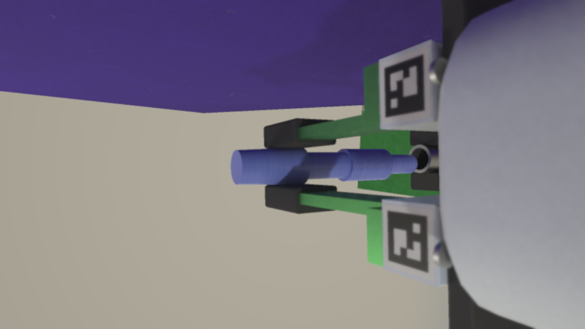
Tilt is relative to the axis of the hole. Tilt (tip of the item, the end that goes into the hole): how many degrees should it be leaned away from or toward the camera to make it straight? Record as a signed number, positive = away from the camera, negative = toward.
3°
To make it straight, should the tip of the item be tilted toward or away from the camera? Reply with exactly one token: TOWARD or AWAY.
AWAY
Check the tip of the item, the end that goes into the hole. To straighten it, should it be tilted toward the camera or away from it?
Away from it
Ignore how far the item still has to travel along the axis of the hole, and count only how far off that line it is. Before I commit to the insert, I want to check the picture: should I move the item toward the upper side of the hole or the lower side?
Move it toward the upper side in the picture.
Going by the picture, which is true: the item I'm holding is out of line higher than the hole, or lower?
lower
